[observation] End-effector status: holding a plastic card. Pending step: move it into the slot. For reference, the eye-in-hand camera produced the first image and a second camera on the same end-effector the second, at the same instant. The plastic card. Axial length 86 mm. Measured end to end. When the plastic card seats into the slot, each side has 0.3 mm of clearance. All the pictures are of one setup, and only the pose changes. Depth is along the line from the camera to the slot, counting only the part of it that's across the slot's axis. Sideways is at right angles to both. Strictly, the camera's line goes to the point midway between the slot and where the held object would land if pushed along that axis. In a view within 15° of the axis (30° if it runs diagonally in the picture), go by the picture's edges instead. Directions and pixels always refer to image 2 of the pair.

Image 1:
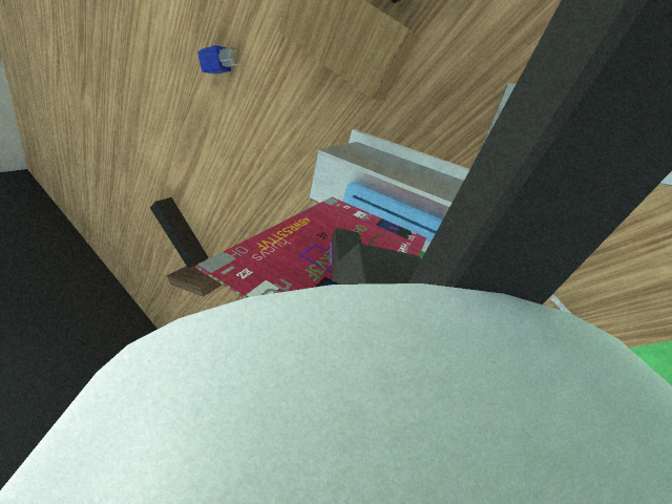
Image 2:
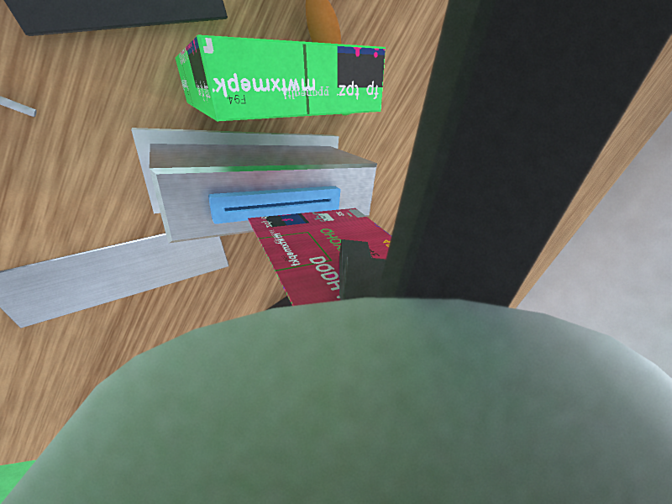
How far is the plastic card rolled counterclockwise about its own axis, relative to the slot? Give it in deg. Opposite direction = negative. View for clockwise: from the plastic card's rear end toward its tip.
0
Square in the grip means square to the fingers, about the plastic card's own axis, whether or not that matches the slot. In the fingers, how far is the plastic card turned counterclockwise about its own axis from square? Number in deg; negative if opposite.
0
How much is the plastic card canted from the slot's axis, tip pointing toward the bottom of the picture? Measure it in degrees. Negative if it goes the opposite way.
-2
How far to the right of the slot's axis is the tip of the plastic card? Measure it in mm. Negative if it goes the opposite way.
7
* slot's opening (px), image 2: [283, 204]
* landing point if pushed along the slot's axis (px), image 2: [296, 204]

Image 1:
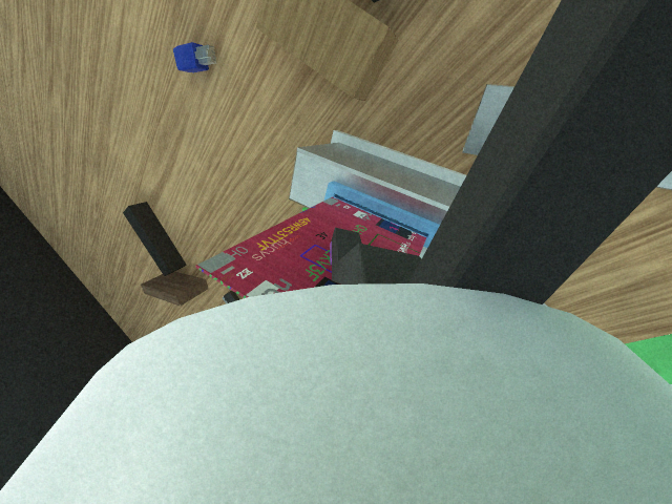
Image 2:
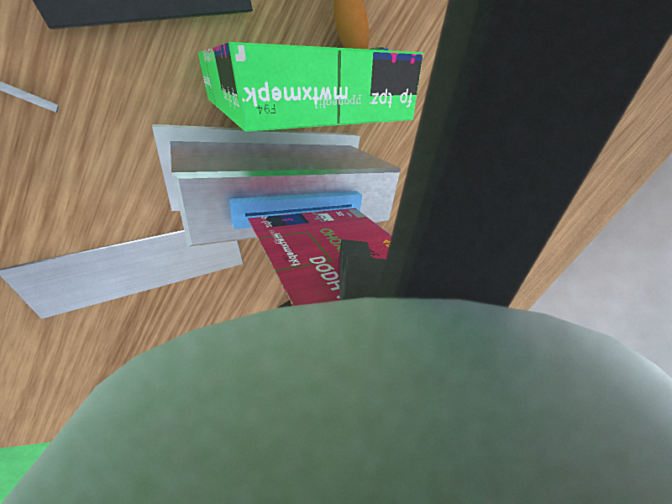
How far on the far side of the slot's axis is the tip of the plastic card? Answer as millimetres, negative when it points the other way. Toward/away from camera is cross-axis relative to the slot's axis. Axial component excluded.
0
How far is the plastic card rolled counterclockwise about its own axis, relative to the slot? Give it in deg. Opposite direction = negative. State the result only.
0
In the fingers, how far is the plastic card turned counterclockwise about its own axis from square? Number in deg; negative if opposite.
0
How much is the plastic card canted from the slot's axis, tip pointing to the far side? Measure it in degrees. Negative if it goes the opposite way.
0
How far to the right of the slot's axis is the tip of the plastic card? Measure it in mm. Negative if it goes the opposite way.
0
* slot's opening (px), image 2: [303, 210]
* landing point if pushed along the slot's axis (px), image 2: [303, 210]
